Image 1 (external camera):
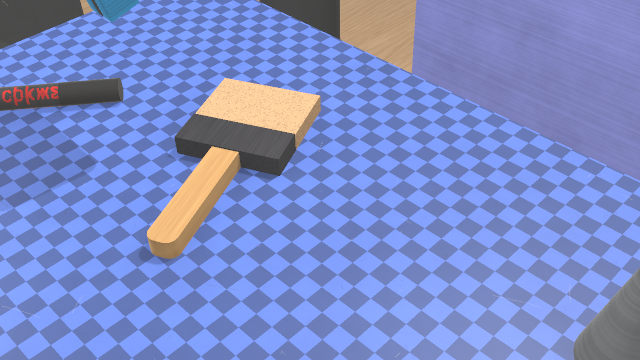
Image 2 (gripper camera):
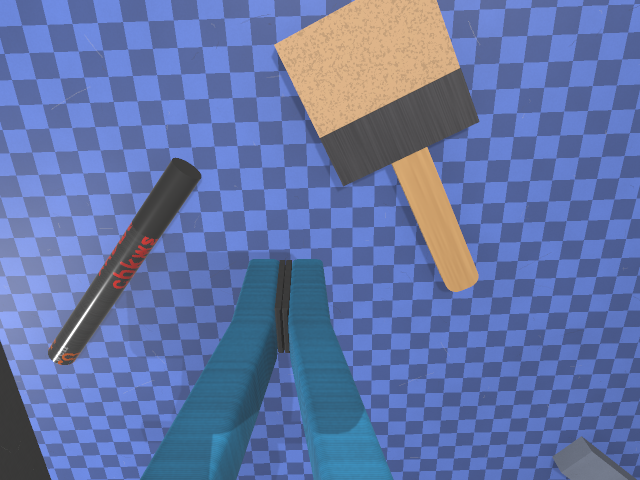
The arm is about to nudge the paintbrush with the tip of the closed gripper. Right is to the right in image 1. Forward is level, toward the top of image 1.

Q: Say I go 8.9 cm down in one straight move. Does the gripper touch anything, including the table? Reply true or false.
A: false
